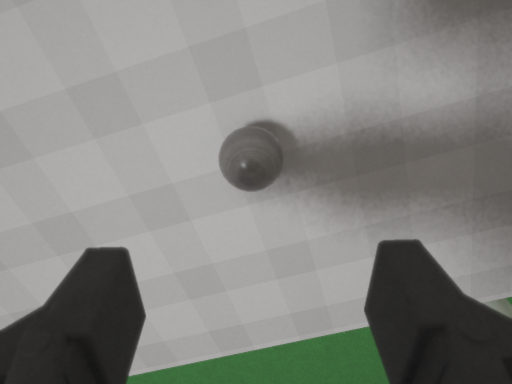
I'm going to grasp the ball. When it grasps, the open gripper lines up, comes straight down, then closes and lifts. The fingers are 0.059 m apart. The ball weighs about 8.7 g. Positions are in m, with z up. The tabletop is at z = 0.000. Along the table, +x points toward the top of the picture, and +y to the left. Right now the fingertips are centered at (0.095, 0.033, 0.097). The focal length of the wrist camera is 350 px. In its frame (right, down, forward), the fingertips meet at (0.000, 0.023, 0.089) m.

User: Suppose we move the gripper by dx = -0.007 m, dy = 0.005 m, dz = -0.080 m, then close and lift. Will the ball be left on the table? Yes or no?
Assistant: No
